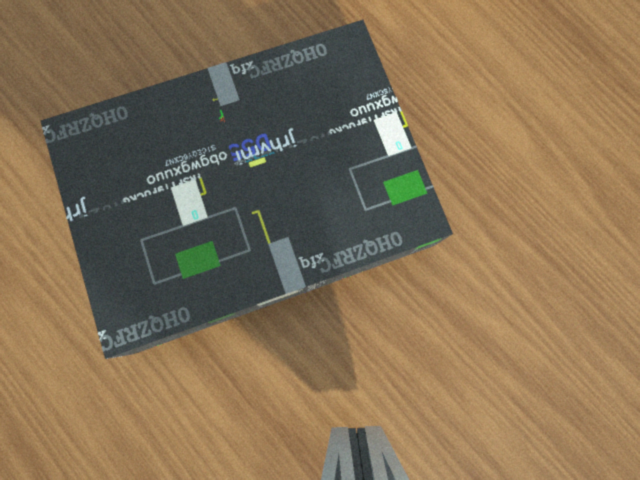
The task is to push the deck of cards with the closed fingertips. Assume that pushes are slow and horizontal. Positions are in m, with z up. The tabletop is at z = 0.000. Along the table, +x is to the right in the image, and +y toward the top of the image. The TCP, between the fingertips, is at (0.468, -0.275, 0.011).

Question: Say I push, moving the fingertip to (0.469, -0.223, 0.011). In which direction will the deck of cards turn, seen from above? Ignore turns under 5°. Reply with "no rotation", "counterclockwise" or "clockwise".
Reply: counterclockwise
